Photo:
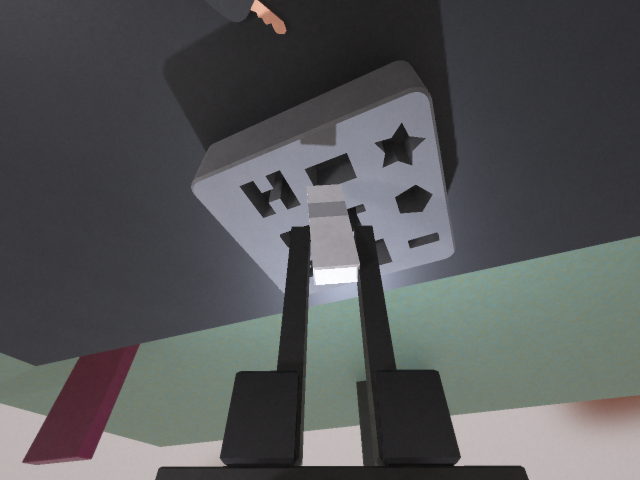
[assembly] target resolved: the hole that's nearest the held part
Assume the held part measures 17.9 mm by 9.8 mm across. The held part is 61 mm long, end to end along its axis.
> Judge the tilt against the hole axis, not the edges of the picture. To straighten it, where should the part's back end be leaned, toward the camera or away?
It should be leaned away from the camera.
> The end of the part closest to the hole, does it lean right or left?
It leans left.
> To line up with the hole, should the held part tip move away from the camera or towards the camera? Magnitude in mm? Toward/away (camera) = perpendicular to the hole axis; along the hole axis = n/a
1 mm towards
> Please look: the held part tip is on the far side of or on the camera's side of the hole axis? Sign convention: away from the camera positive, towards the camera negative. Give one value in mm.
1
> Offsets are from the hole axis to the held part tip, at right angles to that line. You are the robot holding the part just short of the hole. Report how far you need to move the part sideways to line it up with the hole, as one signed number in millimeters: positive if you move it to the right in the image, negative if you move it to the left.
+4 mm
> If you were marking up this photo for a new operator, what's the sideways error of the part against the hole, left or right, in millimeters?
Left, 4 mm
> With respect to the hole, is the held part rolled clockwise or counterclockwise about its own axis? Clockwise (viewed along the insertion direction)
Clockwise
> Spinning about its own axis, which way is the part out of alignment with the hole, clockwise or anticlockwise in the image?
It's out clockwise.
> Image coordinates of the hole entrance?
[331, 173]
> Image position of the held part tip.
[323, 192]
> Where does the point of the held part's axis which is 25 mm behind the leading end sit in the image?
[328, 220]
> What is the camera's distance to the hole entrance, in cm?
17.9 cm
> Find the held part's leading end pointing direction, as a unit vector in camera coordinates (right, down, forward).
[-0.08, -0.66, 0.74]
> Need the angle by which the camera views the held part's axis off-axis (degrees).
32
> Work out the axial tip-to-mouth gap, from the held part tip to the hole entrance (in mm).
17
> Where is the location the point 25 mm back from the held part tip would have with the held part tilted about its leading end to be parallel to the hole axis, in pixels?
[324, 224]
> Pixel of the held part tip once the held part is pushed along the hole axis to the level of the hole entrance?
[323, 174]
